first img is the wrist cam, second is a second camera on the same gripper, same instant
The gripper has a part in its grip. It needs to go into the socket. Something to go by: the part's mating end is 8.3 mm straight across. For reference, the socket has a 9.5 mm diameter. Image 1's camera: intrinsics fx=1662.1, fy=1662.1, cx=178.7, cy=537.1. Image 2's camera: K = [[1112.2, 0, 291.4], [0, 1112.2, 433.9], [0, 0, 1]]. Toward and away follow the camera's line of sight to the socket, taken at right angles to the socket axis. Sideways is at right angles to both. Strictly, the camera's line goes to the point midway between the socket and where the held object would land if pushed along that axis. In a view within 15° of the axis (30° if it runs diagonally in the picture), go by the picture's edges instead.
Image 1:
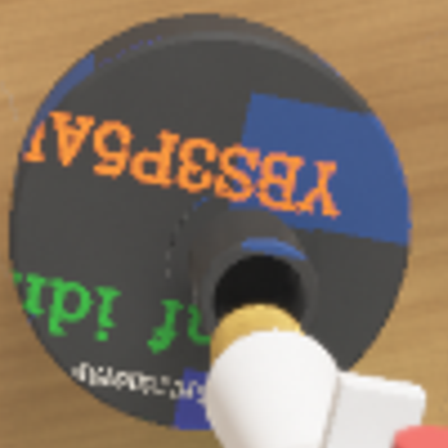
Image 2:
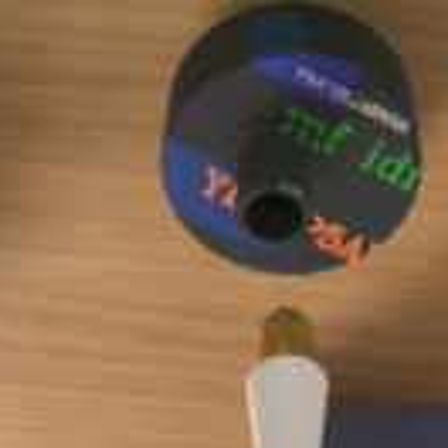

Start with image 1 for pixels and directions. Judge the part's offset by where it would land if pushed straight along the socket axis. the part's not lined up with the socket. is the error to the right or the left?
to the left
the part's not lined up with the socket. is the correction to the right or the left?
to the right
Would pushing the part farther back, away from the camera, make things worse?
No
